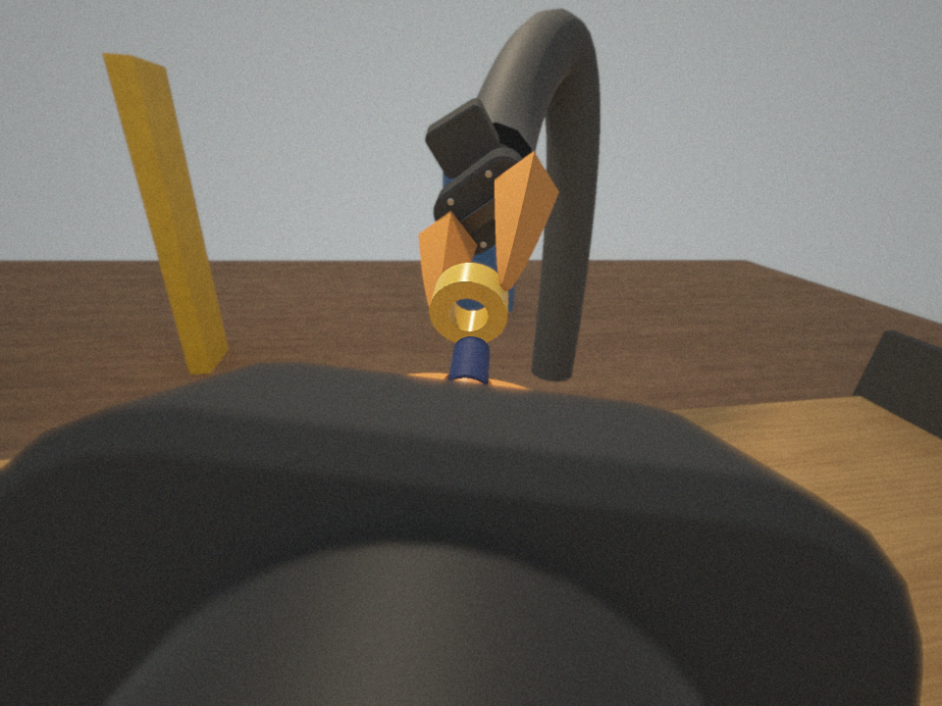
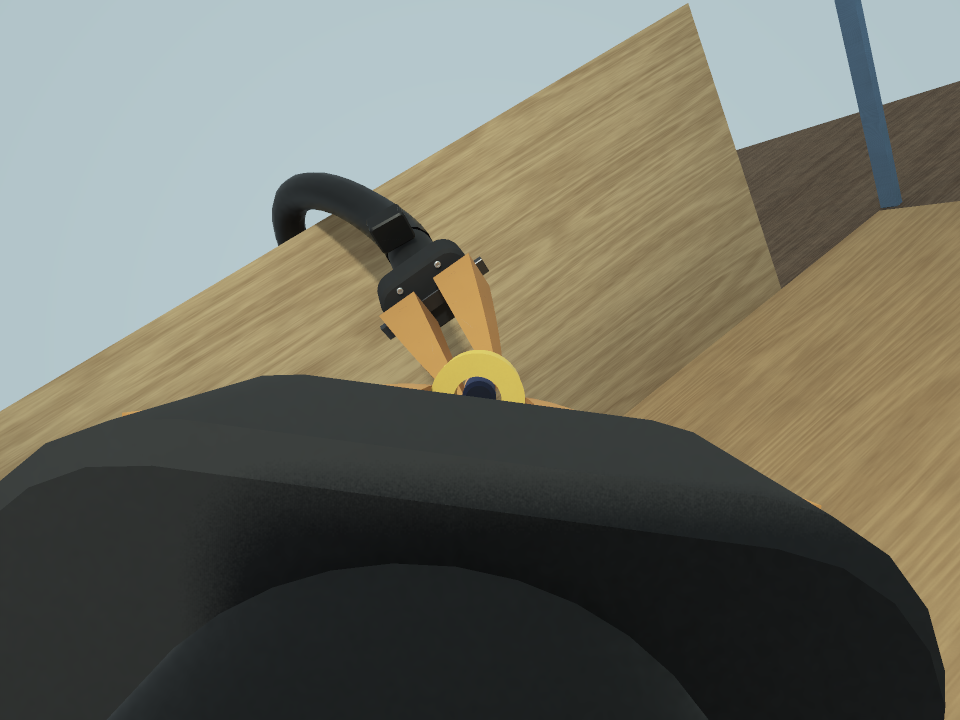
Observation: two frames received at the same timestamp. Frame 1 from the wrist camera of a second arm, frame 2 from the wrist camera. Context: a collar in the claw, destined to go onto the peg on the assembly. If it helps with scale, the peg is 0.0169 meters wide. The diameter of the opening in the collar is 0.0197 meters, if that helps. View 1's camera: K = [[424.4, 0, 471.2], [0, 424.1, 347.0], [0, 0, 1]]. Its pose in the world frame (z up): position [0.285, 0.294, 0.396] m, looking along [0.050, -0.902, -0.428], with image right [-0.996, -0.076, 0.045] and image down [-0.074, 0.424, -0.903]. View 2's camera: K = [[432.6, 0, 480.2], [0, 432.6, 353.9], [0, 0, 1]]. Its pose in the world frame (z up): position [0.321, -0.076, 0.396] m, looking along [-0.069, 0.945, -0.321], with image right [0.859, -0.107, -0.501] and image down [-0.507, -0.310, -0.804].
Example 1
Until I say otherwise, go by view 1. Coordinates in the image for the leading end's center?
(468, 315)
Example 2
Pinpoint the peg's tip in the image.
(472, 347)
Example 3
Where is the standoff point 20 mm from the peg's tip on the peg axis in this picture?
(475, 322)
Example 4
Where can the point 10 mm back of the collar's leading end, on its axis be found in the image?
(470, 303)
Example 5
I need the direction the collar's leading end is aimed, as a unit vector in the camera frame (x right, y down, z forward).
[-0.10, 0.65, -0.76]
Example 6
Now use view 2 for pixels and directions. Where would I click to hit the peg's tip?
(478, 398)
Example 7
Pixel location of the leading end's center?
(479, 392)
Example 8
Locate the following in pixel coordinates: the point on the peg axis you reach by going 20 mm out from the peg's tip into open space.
(477, 407)
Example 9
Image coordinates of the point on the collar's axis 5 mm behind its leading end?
(478, 395)
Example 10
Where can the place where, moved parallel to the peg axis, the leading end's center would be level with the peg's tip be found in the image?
(479, 386)
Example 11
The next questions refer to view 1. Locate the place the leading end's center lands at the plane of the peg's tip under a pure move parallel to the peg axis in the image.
(464, 338)
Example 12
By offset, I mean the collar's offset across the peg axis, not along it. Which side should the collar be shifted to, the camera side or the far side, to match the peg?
The far side, 5 mm.
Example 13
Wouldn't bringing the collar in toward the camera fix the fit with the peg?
No
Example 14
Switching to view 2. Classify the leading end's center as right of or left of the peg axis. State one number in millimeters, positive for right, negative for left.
1
